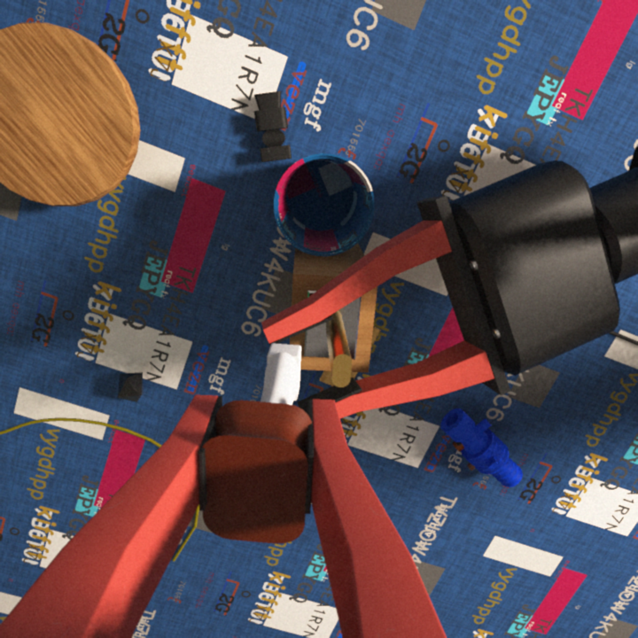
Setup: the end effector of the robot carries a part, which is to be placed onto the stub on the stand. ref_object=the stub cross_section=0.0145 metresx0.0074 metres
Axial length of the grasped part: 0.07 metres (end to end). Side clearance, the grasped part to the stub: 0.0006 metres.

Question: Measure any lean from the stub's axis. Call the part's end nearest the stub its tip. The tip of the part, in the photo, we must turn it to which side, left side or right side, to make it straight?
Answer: left

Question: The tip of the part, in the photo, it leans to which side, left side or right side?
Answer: right

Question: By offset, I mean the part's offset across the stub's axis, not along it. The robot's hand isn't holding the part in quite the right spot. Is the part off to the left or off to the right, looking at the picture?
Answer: It's off to the left.

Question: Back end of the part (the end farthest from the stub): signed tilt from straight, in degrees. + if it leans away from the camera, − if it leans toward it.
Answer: 4°

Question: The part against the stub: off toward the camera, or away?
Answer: toward the camera

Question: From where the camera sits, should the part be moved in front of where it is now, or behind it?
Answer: behind

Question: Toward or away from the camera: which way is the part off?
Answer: Toward the camera
